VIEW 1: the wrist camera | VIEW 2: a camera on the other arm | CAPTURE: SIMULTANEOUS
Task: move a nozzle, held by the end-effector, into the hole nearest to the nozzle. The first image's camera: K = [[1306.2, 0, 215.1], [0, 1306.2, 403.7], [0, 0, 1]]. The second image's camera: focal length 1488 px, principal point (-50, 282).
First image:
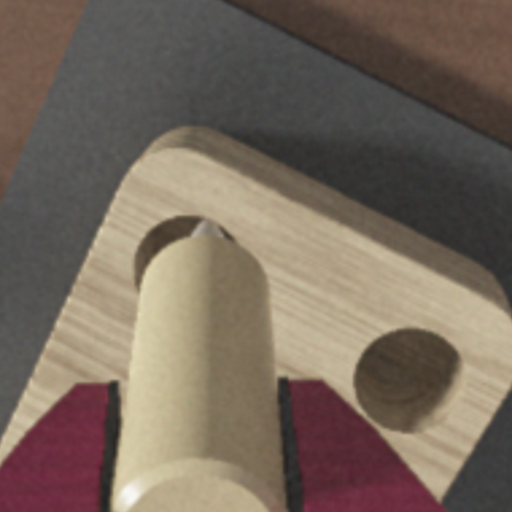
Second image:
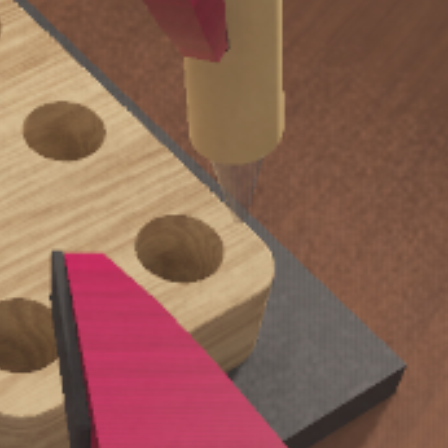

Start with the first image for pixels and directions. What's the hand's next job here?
Tilt the nozzle's back end 5° left and 9° toward the top of the picture, pivoting on its tip. Move the nozzle 5 mm left and 11 mm toward the bottom of the picture. Then guide it straight in.
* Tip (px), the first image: (208, 226)
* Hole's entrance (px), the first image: (189, 271)
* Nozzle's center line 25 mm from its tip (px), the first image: (205, 304)
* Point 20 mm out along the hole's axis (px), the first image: (173, 307)
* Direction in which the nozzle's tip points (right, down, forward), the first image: [0.01, -0.49, 0.87]
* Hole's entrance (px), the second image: (179, 248)
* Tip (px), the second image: (239, 219)
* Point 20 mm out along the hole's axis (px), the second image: (192, 178)
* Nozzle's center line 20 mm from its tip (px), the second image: (236, 142)
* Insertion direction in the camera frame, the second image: [0.00, 0.62, 0.78]
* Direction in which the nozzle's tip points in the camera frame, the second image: [0.17, 0.62, 0.76]
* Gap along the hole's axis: 20 mm
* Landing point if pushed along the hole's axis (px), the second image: (223, 288)
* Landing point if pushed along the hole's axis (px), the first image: (220, 197)
